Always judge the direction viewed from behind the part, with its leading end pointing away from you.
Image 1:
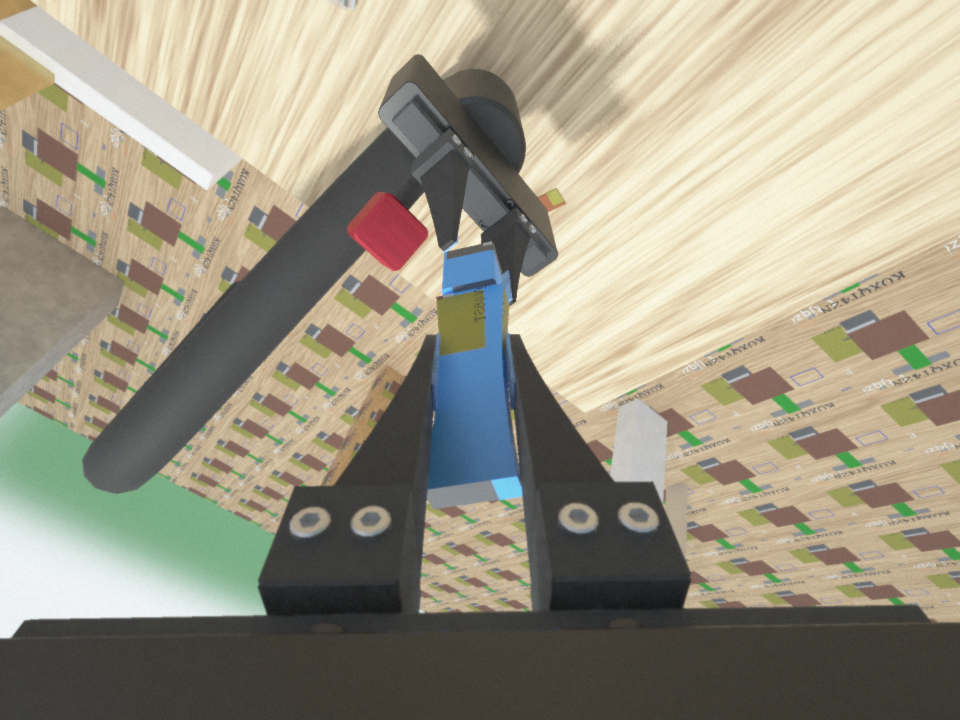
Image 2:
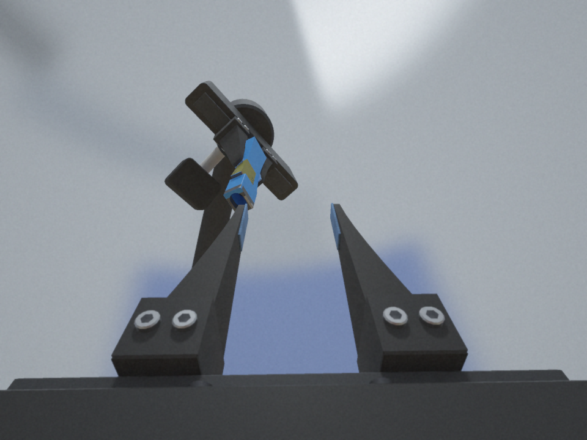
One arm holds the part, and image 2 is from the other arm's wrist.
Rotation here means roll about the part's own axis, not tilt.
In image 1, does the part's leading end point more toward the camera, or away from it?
Away

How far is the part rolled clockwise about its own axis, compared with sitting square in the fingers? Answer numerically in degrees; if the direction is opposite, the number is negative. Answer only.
-14
